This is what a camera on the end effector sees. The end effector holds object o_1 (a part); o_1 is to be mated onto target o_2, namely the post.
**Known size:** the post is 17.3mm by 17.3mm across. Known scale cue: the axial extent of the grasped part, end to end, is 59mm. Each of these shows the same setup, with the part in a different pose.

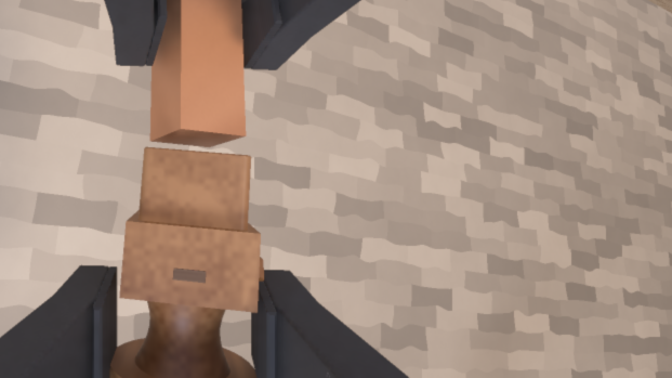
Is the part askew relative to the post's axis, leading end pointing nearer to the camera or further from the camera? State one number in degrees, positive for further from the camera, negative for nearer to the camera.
-8
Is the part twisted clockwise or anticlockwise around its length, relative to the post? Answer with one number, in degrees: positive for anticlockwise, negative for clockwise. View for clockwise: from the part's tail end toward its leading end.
27
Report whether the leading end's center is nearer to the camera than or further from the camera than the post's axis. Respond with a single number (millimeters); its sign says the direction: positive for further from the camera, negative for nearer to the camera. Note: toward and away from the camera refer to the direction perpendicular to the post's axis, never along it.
-0.1
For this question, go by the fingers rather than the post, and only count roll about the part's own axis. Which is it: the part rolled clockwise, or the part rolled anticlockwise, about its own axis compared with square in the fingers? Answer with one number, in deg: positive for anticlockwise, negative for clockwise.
0

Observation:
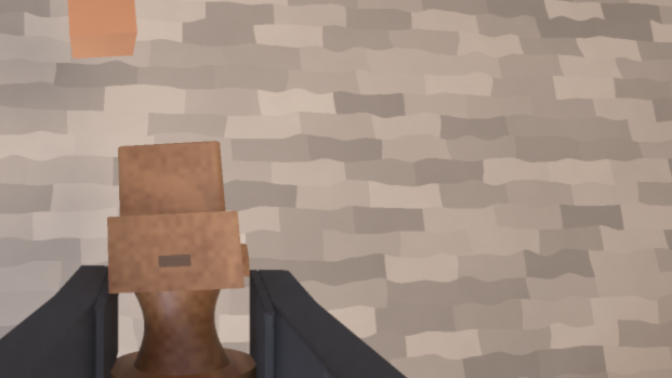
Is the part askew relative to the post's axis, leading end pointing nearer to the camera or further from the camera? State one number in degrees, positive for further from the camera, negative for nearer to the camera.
0
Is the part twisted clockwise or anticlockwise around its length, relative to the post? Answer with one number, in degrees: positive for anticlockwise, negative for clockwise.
9
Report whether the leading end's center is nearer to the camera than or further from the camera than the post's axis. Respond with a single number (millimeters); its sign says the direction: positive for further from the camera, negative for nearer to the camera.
-1.1
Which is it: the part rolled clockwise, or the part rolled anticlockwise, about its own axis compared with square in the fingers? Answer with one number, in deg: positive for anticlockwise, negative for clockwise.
0

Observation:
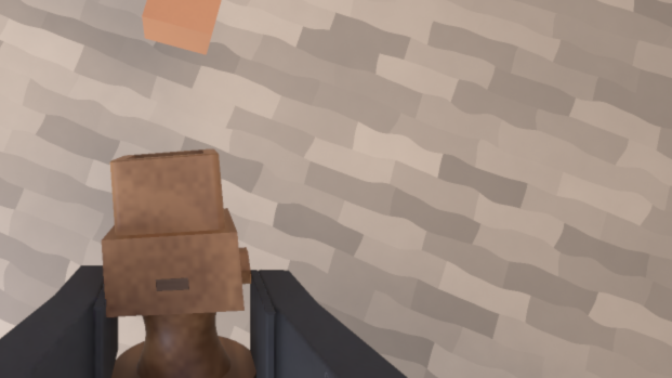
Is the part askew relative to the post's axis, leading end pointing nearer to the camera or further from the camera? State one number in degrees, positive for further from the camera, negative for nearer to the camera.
-7
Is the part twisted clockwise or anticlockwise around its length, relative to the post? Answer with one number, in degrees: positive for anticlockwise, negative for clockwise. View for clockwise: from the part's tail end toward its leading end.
3
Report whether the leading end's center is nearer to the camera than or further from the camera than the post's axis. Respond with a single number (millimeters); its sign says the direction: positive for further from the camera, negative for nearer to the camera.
-2.2
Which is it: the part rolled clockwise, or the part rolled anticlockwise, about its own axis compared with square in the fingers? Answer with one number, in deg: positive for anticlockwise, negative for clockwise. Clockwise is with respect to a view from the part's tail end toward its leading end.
1

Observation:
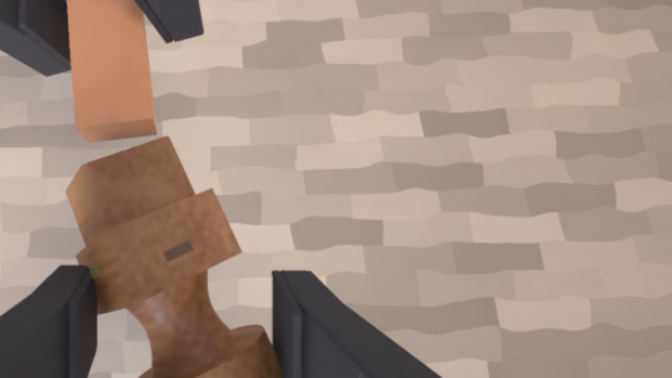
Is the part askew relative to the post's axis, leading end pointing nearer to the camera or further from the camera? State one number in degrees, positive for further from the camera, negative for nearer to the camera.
2
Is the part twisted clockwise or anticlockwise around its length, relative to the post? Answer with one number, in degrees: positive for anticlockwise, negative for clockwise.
-23
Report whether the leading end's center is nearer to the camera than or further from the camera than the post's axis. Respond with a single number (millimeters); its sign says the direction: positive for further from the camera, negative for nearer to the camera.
12.9
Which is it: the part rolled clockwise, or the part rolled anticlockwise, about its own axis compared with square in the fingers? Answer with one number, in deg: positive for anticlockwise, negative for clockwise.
-23
